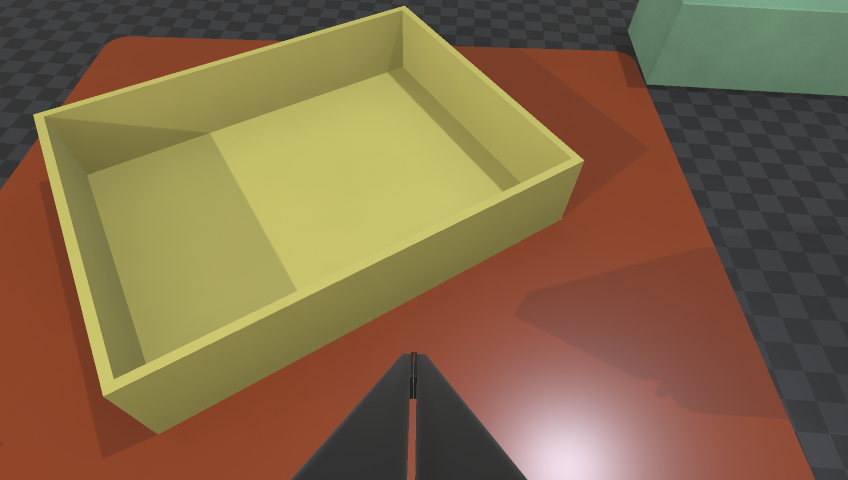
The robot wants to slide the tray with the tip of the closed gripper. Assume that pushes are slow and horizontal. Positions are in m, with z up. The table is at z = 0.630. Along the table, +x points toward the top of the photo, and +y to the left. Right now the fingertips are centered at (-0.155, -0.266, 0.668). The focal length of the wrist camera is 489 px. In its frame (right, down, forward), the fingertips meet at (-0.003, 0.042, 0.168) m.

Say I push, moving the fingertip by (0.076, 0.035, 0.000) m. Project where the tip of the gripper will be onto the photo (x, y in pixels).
(334, 195)

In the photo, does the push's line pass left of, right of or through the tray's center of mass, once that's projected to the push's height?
Through it

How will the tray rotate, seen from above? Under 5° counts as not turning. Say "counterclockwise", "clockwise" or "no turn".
no turn
